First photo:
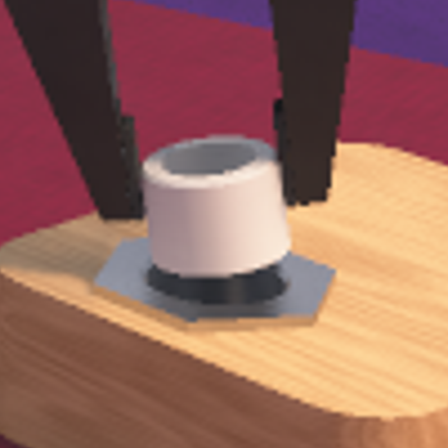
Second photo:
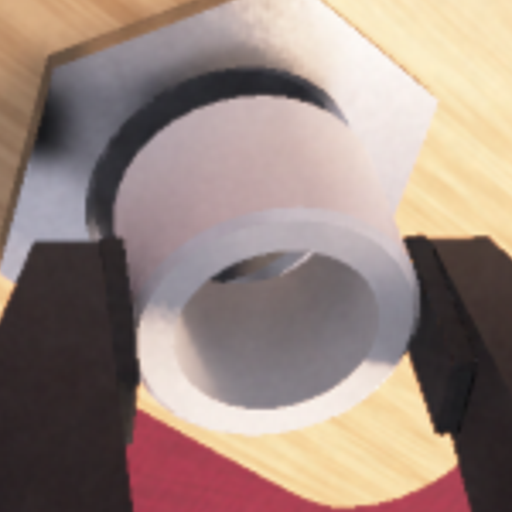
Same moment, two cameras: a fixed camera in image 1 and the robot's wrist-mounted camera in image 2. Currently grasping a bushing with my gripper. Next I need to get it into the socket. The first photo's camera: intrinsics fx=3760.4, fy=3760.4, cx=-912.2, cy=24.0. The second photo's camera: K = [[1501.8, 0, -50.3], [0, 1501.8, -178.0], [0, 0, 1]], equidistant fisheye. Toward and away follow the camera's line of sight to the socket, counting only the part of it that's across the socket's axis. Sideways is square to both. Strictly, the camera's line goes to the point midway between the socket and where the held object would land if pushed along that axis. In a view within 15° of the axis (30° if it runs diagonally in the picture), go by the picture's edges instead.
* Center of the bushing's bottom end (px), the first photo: (220, 250)
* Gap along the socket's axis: 4.0 mm
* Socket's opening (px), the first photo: (215, 276)
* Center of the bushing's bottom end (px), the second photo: (247, 210)
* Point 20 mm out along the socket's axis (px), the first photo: (222, 152)
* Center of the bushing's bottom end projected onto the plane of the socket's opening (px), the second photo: (231, 181)
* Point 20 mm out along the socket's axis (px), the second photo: (310, 352)
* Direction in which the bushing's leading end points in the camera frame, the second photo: [0.03, -0.35, 0.94]
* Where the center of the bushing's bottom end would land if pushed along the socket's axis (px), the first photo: (219, 274)
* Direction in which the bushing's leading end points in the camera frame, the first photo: [0.21, 0.94, 0.26]
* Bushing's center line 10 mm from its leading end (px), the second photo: (266, 290)
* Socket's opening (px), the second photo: (223, 189)
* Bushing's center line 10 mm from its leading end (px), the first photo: (212, 188)
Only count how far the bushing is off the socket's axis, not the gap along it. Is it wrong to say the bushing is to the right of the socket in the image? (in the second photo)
No
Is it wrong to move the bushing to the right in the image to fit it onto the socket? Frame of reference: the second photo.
Yes
